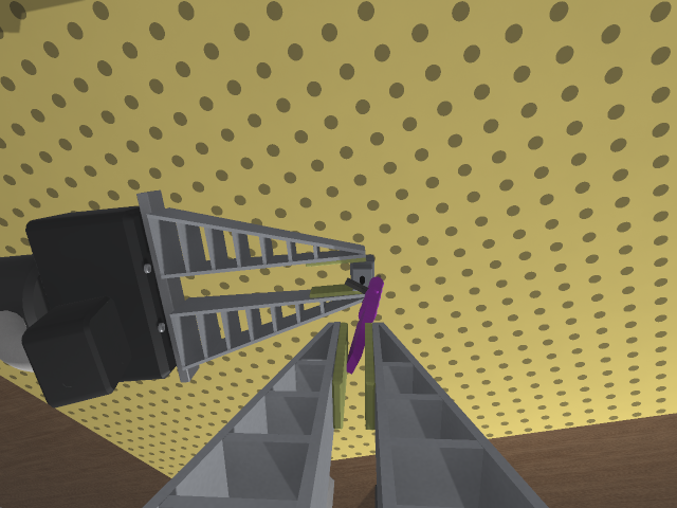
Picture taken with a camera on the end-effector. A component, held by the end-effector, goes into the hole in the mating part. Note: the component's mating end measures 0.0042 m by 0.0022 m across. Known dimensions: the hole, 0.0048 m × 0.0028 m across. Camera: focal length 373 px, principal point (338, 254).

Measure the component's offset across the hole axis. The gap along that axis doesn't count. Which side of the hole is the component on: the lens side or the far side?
the lens side

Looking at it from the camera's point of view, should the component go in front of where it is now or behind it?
behind

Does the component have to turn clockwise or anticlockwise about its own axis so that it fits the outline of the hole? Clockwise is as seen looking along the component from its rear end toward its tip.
anticlockwise

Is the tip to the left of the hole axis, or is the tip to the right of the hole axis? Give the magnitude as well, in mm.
8.0 mm right

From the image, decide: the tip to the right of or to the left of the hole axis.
right

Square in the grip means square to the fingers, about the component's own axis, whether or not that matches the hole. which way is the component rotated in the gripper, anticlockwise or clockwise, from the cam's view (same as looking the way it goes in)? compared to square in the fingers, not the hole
clockwise

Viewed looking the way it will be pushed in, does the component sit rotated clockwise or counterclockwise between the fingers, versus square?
clockwise

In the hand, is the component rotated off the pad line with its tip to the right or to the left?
right

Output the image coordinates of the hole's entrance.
(362, 280)

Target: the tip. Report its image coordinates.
(378, 278)

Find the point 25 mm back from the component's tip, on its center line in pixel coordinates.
(372, 296)

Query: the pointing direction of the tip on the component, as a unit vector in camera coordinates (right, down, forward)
[0.20, -0.25, 0.95]

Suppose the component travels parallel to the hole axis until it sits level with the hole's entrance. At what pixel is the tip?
(377, 271)

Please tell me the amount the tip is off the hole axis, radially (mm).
9.2
